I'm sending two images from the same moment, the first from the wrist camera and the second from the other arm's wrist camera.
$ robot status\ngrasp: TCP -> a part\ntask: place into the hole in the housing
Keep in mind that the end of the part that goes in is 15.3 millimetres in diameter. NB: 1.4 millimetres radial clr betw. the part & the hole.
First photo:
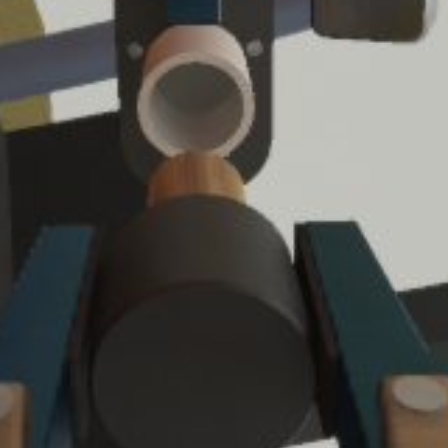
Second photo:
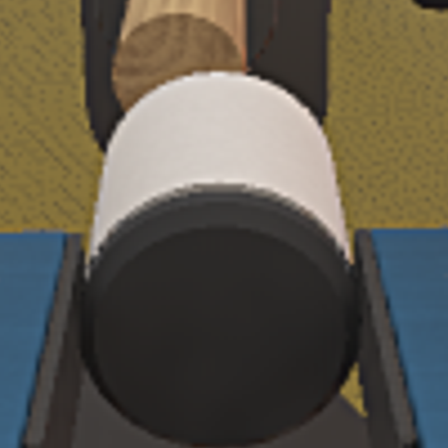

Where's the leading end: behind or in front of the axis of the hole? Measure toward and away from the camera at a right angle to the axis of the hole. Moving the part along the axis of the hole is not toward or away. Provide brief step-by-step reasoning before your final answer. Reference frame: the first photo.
The first photo: leading end at (196, 195), hole at (195, 108)
The second photo: leading end at (179, 76), hole at (218, 180)
Let g be the gap along the axis, d the offset away from the first photo's camera, and s the offset to the right in the first photo
s ≈ -0.2 mm
In the first photo it looks 13.8 mm out along the axis: 0.33 g + 0.94 d = 13.8
In the second photo it looks 12.0 mm out along the axis: 0.42 g + 0.91 s = 12.0
Solving: g = 29.0 mm, d = 4.5 mm
=> behind
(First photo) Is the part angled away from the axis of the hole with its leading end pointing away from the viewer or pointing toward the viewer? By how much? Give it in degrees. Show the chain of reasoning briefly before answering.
If it were straight, the part would be seen about 25° from end-on
It's seen about 24° from end-on
Its back end leans 25 - 24 = 1° toward the viewer, so its leading end points away from the viewer
=> 1 degree away
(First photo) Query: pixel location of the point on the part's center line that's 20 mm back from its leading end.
(198, 255)
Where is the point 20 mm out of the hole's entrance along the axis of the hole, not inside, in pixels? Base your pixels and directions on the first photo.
(196, 147)
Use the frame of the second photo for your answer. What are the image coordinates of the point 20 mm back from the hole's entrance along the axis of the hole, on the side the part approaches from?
(218, 103)
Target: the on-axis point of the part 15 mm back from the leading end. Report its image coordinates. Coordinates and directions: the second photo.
(184, 33)
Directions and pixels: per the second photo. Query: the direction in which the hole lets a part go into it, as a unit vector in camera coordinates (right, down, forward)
[0.03, 0.38, -0.93]
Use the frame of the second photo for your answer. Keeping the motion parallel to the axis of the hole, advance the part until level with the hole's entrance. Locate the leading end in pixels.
(172, 182)
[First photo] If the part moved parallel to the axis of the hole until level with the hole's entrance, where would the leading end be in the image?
(195, 130)
